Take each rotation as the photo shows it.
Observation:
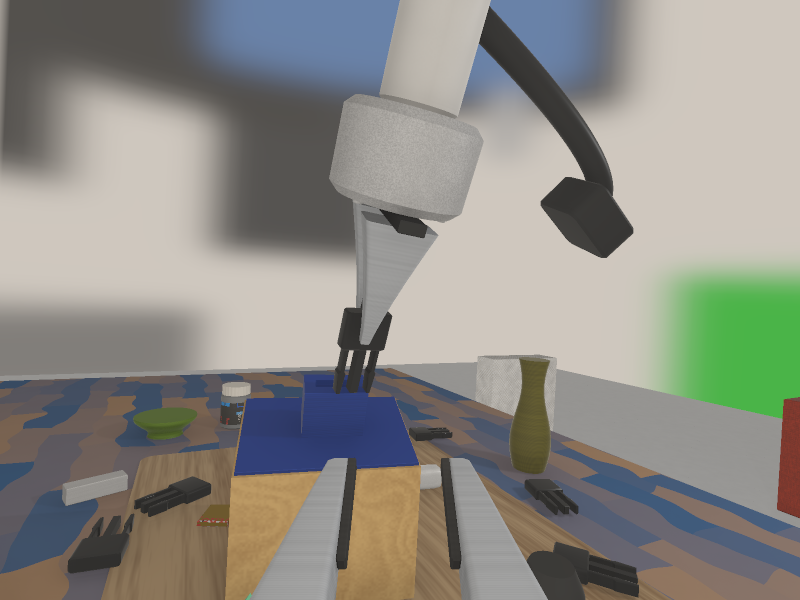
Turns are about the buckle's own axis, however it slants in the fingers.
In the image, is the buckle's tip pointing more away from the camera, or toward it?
Away
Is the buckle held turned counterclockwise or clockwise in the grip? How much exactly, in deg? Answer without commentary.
13° counterclockwise
